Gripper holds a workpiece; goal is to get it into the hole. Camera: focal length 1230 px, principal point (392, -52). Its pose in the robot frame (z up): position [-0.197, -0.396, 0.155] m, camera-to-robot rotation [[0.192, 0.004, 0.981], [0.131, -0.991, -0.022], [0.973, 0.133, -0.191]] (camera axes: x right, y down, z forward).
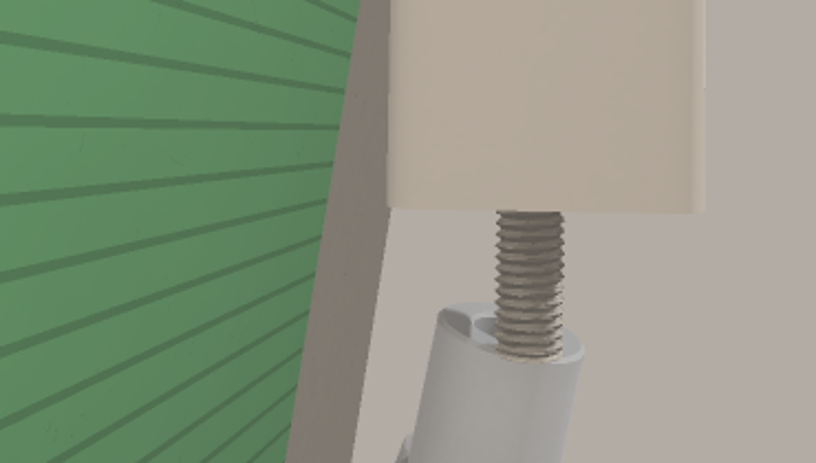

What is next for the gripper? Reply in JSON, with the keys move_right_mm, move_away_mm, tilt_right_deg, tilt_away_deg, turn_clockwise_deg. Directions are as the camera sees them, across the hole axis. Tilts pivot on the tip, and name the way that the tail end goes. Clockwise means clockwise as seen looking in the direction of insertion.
{"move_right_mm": -1.9, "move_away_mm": 7.8, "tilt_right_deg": 11, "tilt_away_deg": -3, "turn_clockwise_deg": 0}
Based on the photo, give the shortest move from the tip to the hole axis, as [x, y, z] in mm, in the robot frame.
[7.7, 0.1, -2.1]
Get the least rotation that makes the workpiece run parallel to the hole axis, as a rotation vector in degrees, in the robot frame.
[11, 0, 2]
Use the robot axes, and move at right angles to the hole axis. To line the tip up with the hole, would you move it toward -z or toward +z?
-z
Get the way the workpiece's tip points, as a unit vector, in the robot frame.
[-0.04, -0.99, 0.12]
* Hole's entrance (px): (511, 328)
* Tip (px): (528, 354)
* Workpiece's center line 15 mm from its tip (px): (530, 176)
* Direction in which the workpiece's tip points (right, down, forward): [-0.02, 1.00, -0.04]
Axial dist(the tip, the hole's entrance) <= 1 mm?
Yes
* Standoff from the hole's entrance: 0.7 mm
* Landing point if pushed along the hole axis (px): (527, 362)
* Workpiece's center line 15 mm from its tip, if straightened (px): (564, 182)
